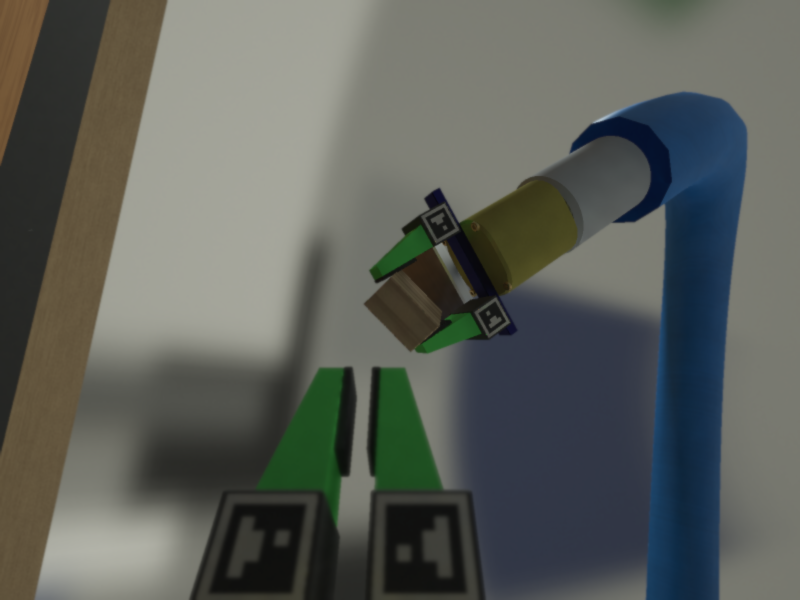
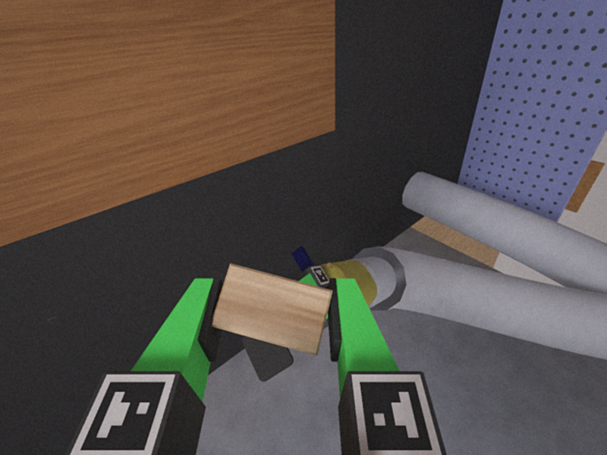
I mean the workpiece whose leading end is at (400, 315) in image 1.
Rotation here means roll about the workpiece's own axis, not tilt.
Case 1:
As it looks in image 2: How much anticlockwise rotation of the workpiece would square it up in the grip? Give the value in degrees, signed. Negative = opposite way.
15
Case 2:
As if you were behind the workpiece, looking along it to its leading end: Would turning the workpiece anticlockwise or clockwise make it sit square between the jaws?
Anticlockwise
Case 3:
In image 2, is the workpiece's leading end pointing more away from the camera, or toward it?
Away
